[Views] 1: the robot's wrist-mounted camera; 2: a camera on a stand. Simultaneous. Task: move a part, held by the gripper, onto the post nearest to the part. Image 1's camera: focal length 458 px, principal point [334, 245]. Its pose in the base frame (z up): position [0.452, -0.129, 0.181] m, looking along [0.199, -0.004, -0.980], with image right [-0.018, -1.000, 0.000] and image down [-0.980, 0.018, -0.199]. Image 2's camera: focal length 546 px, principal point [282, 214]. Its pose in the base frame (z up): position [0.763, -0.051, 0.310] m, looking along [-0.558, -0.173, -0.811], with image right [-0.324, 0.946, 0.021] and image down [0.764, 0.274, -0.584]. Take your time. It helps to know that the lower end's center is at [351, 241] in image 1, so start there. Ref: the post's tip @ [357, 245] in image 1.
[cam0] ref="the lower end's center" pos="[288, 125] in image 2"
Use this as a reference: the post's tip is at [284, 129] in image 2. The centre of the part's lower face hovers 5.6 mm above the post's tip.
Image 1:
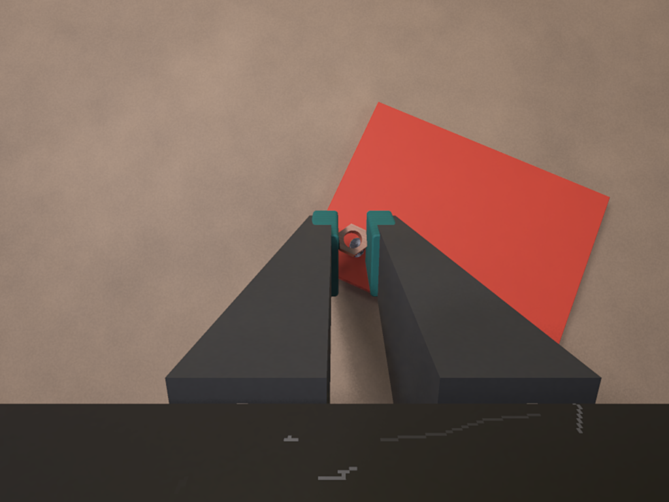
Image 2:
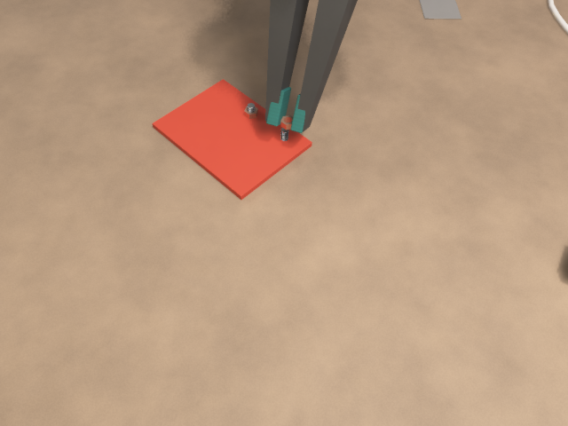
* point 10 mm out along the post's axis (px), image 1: [359, 239]
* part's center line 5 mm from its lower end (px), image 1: [352, 239]
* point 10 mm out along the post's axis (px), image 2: [285, 119]
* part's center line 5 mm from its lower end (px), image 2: [287, 120]
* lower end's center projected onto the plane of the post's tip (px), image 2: [287, 130]
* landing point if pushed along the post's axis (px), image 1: [350, 244]

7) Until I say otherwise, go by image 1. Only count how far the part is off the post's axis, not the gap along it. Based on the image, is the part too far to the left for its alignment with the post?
Yes

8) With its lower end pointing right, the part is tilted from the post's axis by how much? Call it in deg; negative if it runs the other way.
-4

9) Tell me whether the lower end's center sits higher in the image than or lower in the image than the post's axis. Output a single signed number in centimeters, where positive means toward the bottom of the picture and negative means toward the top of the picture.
0.0
